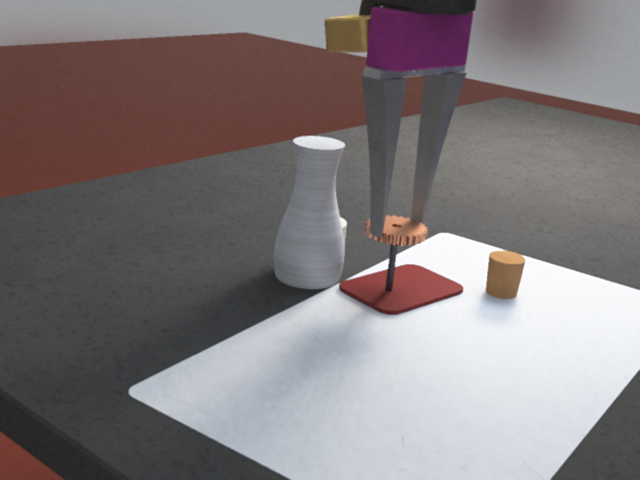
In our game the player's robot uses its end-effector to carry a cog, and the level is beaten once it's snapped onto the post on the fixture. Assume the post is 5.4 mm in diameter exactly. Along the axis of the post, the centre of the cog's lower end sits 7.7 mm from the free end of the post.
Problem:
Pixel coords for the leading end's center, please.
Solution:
(395, 234)
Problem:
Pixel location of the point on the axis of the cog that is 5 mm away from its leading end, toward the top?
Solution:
(396, 228)
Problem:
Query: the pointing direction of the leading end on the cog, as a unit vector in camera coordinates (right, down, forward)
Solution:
[-0.09, 0.93, 0.35]
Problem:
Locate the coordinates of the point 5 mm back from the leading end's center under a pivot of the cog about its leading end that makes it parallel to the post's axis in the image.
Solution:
(396, 228)
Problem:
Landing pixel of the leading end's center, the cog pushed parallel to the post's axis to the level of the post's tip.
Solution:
(394, 244)
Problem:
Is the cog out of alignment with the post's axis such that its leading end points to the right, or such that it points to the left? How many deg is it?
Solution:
0°
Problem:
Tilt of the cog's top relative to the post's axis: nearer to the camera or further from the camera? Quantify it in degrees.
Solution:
0°
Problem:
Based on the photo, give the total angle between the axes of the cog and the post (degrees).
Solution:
0
